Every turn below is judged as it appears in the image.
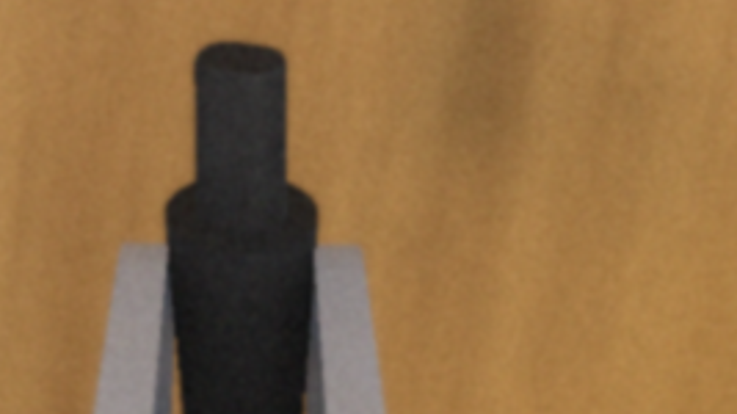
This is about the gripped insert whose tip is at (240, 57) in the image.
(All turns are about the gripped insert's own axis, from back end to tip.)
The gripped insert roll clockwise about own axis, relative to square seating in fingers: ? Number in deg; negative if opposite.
18

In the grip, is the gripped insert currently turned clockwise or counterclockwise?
Clockwise
